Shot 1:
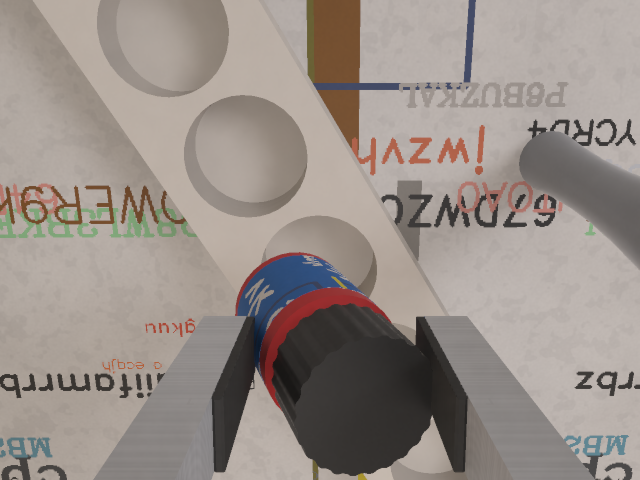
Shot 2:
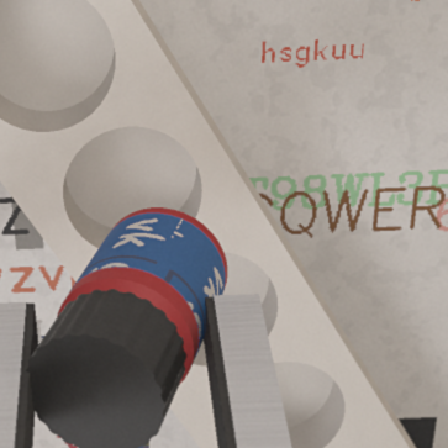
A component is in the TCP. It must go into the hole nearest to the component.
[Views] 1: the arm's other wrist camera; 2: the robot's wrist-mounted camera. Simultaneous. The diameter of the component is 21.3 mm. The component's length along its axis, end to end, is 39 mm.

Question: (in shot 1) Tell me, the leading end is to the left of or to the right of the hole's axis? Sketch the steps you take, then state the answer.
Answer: Leading end at (289, 304), hole at (318, 271)
Gap along the axis ≈ 23.4 mm
Pushed straight in, it lands at (295, 260)
Its miss has a component of 24.4 px to the left
Scale that way ≈ 4.49 px/mm
Offset = 24.4 / 4.49 = 5.4 mm
Answer: left
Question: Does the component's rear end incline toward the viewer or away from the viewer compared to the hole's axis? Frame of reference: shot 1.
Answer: toward
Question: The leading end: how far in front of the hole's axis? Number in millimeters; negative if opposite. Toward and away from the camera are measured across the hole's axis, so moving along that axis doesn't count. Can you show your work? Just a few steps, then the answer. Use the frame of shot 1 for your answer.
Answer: Shot 1: leading end at (289, 304), hole at (318, 271)
Shot 2: leading end at (167, 259), hole at (132, 193)
Let g be the gap along the axis, d the offset away from shot 1's camera, and s the offset to the right in shot 1
s ≈ -5.4 mm
In shot 1 it looks 6.3 mm out along the axis: 0.36 g + 0.93 d + 0.05 s = 6.3
In shot 2 it looks 11.4 mm out along the axis: 0.38 g - 0.92 d - 0.11 s = 11.4
Solving: g = 23.5 mm, d = -2.0 mm
Answer: 2.0
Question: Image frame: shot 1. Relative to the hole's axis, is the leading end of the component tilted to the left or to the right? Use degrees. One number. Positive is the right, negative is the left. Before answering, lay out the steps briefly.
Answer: Leading end at (289, 304)
30 mm back along its center line: (344, 375)
If it were straight, that would be at (278, 390)
The difference has a component of 64.4 px to the right
At about 6.96 px/mm, that's 64.4 / 6.96 = 9.3 mm
Its rear end leans asin(9.3 / 30) = 18° that way, so its leading end points to the left
Answer: -18
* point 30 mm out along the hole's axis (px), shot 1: (317, 332)
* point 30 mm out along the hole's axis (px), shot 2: (137, 264)
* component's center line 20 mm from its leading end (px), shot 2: (133, 322)
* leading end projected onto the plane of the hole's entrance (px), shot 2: (160, 205)
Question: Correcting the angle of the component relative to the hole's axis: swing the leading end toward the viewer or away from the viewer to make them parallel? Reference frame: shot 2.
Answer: away
